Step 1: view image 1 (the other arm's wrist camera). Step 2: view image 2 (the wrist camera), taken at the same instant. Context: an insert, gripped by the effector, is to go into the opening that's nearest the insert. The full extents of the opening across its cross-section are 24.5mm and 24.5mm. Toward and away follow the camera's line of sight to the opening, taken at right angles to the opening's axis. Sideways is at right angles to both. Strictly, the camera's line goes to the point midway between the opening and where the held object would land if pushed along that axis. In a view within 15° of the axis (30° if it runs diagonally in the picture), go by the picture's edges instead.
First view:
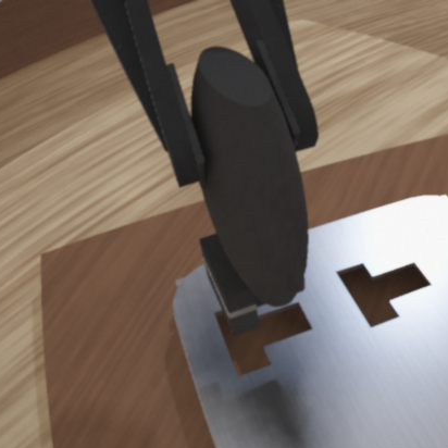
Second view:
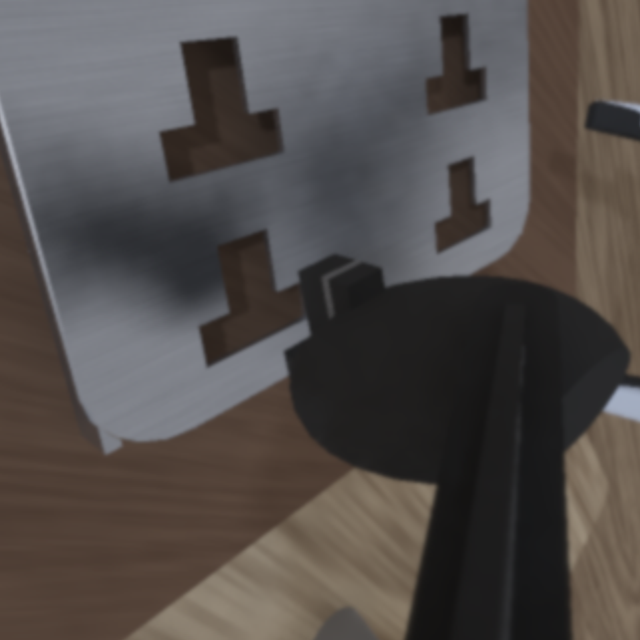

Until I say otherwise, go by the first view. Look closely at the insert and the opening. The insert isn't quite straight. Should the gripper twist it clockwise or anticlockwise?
clockwise

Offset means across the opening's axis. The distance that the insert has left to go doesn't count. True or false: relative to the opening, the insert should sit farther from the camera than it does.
True

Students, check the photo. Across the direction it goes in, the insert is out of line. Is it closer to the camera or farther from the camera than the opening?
Closer

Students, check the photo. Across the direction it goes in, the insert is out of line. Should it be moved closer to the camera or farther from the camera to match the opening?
Farther

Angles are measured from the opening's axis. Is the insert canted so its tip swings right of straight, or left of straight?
Left

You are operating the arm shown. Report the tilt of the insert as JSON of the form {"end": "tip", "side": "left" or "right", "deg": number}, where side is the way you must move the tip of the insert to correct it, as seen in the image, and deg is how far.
{"end": "tip", "side": "right", "deg": 2}

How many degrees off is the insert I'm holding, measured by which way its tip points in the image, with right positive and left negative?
-2°
